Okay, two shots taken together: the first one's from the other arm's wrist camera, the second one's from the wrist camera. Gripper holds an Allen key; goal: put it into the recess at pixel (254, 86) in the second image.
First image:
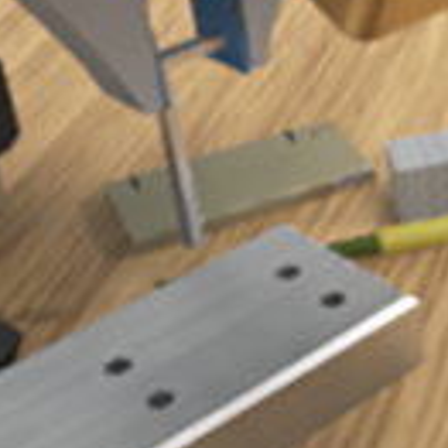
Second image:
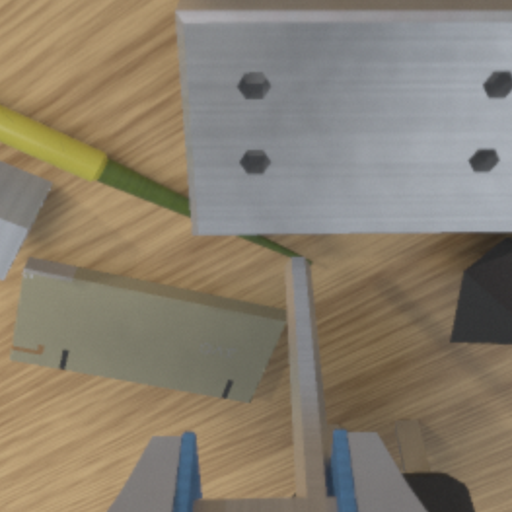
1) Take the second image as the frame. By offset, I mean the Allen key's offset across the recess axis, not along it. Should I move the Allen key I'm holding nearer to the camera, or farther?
I should move it nearer.
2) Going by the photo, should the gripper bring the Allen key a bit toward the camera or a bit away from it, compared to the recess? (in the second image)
A bit toward the camera, 37.9 mm.
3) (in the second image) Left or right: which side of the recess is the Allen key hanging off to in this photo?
right
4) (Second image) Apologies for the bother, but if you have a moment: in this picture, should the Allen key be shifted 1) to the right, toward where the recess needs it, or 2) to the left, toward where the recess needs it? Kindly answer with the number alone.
2
